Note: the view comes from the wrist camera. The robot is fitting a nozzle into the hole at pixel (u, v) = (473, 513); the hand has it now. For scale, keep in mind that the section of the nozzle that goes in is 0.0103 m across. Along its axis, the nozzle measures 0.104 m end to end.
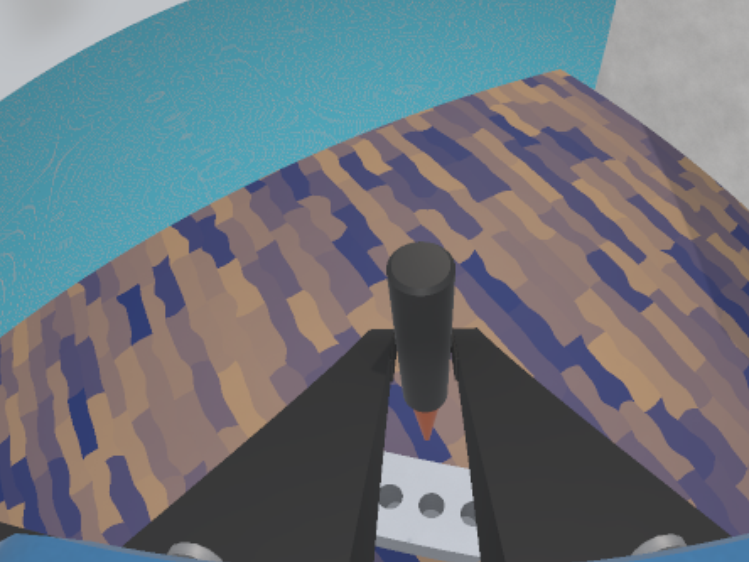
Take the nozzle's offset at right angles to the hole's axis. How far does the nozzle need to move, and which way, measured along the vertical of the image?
24 mm toward the bottom

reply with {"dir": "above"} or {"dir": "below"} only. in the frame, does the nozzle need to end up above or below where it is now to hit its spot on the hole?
{"dir": "below"}

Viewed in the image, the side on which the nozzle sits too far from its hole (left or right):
Left
